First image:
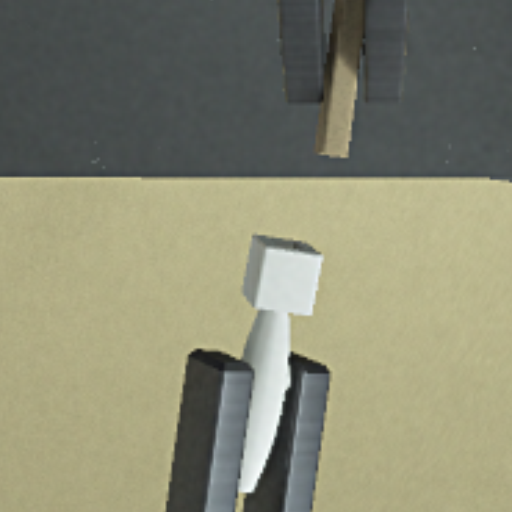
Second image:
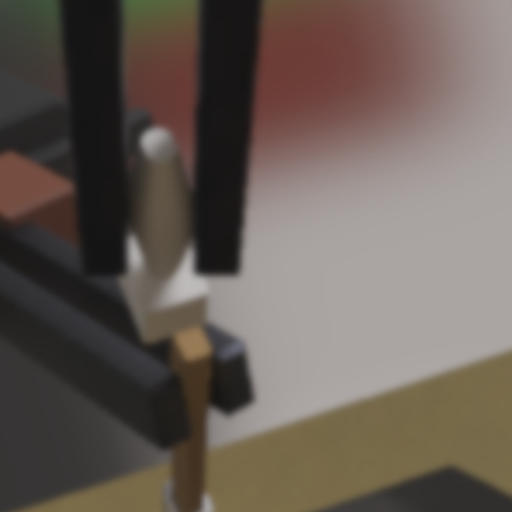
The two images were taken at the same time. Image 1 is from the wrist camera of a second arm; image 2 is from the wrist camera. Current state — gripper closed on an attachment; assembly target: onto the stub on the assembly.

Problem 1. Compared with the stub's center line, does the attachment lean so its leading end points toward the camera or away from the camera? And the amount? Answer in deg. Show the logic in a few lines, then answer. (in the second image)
If it were straight, the attachment would be seen about 32° from end-on
It's seen about 27° from end-on
Its rear end leans 32 - 27 = 5° toward the camera, so its leading end points away from the camera
Final answer: away, 5°
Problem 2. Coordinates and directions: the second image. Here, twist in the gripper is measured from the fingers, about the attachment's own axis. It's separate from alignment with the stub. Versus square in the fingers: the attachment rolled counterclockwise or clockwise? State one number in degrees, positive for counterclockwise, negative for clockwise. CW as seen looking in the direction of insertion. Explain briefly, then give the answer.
Across its leading end, its midline runs from (130, 309) to (193, 289)
Square in the fingers, that would run from (128, 299) to (195, 299)
So it's rolled about 20° counterclockwise
Final answer: 20
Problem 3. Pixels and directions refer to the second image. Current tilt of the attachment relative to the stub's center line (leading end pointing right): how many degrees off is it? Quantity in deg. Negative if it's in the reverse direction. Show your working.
Leading end at (162, 299)
30 mm back along its center line: (160, 191)
If it were straight, that would be at (161, 174)
The difference has a component of 0.8 px left
At about 7.8 px/mm, that's 0.8 / 7.8 = 0.1 mm
Its rear end leans asin(0.1 / 30) = 0° that way
Final answer: 0
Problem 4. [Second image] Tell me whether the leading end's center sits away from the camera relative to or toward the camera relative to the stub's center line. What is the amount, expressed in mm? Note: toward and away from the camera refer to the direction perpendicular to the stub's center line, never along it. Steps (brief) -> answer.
The second image: leading end at (162, 299), stub at (191, 338)
The first image: leading end at (286, 244), stub at (330, 155)
Let g be the gap along the axis, d the offset away from the second image's camera, and s the offset to the right in the second image
s ≈ -4.4 mm
In the second image it looks 5.6 mm out along the axis: 0.52 g + 0.86 d + 0.02 s = 5.6
In the first image it looks 15.2 mm out along the axis: 1.0 g - 0.01 d + 0.01 s = 15.2
Solving: g = 15.2 mm, d = -2.6 mm
Final answer: toward, 2.6 mm
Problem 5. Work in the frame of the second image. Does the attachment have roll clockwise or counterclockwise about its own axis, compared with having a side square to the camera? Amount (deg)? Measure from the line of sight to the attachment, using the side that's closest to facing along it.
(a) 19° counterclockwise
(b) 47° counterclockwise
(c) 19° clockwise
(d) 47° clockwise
a
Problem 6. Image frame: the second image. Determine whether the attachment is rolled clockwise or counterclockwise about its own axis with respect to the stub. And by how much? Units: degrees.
clockwise, 1°
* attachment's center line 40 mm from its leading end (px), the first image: (241, 482)
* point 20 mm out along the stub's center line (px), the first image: (313, 277)
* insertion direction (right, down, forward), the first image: [0.13, -0.99, 0.03]
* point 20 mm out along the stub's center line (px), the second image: (192, 267)
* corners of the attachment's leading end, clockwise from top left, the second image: (116, 274), (179, 254), (208, 324), (145, 345)
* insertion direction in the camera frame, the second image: [-0.01, 0.52, 0.85]
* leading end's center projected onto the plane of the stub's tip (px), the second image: (162, 352)
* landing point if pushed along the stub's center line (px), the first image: (299, 151)
